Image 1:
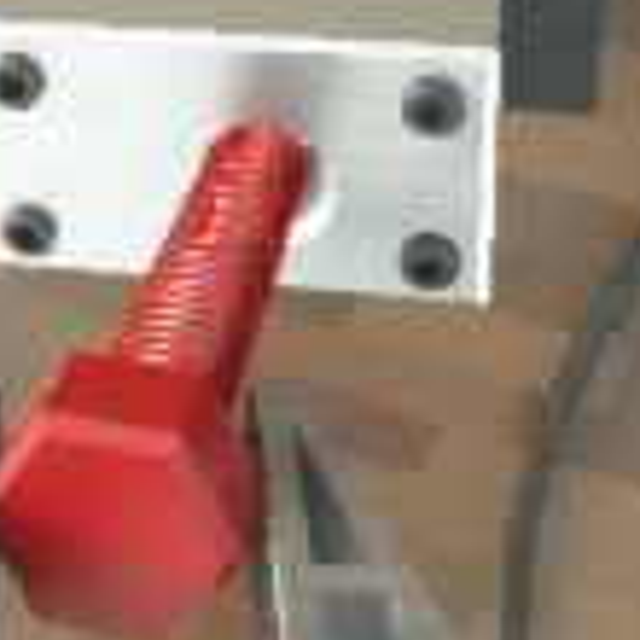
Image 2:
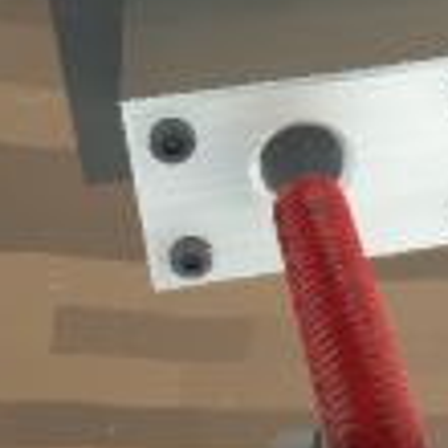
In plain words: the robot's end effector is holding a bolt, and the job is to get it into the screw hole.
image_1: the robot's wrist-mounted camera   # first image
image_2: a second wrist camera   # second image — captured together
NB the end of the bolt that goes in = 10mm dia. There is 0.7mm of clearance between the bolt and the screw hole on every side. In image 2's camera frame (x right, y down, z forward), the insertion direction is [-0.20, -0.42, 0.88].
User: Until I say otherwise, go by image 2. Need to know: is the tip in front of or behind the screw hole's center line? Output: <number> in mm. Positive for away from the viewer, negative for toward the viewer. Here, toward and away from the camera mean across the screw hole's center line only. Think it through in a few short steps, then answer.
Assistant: Image 2: tip at x=308, y=204, screw hole at x=302, y=167
Image 1: tip at x=258, y=167, screw hole at x=263, y=186
Let g be the gap along the axis, d the offset away from image 2's camera, and s the offset to the right in image 2
s ≈ -0.4 mm
In image 2 it looks 4.8 mm out along the axis: 0.5 g + 0.87 d = 4.8
In image 1 it looks -1.6 mm out along the axis: 0.59 g - 0.77 d + 0.24 s = -1.6
Solving: g = 2.7 mm, d = 4.0 mm
Final answer: 4.0
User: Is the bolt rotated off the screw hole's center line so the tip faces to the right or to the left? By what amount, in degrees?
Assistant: 1° left
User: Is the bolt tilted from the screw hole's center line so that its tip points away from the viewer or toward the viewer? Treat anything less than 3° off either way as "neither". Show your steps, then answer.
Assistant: Tip at x=308, y=204
30 mm back along its center line: x=359, y=383
If it were straight, that would be at x=343, y=349
The difference has a component of 39.9 px away from the viewer
At about 7.33 px/mm, that's 39.9 / 7.33 = 5.4 mm
Its rear end leans asin(5.4 / 30) = 10° that way, so its tip points toward the viewer
Final answer: toward
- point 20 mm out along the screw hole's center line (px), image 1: x=234, y=324
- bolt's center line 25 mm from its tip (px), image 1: x=203, y=298
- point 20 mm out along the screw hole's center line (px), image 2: x=323, y=252
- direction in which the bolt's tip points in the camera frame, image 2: [-0.25, -0.57, 0.78]
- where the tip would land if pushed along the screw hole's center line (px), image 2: x=306, y=193
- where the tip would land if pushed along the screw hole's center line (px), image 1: x=262, y=151
